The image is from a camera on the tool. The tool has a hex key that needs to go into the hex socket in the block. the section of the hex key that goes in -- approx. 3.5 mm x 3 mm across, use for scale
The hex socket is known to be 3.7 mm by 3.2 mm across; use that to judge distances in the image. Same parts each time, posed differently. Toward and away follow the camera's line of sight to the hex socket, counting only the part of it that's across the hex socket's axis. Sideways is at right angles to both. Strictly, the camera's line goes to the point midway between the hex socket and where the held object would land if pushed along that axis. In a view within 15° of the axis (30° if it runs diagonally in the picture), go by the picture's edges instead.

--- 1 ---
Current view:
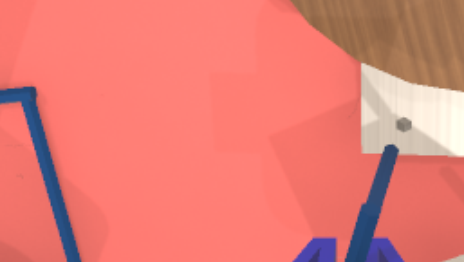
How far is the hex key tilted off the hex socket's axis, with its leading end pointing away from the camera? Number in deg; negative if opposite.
-2

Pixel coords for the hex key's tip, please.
(391, 150)

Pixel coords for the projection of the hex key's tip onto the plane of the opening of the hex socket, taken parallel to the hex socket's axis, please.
(393, 132)

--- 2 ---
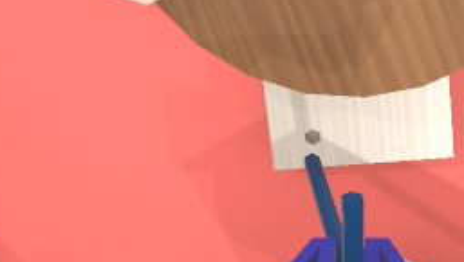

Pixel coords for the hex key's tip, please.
(311, 160)

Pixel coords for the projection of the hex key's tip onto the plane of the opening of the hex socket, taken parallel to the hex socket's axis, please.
(314, 144)

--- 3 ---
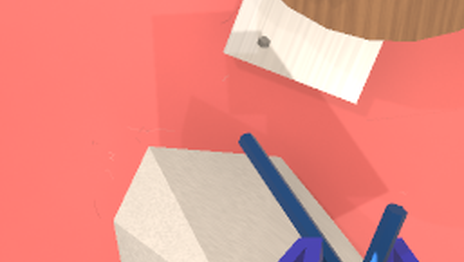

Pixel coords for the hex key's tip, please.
(246, 139)

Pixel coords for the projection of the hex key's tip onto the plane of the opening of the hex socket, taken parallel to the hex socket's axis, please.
(282, 36)

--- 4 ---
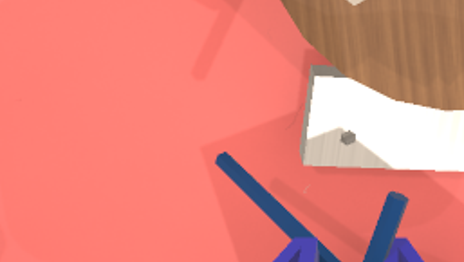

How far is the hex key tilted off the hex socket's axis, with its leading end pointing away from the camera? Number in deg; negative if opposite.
-8

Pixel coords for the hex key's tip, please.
(222, 159)

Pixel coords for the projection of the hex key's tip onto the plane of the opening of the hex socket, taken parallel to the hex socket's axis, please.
(219, 131)

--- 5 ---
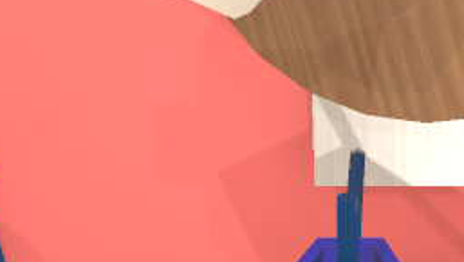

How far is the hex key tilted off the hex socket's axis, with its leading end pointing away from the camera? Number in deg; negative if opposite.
0

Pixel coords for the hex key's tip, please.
(357, 158)

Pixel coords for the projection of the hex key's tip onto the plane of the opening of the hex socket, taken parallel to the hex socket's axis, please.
(357, 155)

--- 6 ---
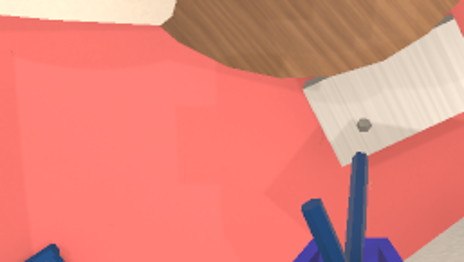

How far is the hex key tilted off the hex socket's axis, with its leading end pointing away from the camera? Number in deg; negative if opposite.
-6

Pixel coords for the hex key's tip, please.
(360, 158)

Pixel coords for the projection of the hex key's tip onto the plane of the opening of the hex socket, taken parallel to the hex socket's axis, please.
(362, 121)

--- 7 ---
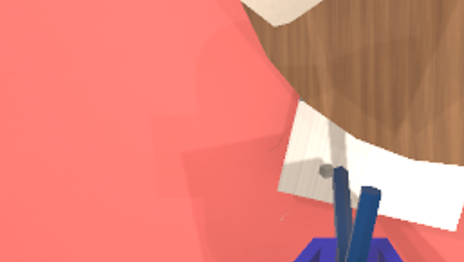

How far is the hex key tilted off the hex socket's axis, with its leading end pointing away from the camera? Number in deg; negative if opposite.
5

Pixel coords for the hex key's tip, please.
(339, 173)

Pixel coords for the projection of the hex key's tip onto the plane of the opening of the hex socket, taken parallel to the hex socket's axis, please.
(340, 171)
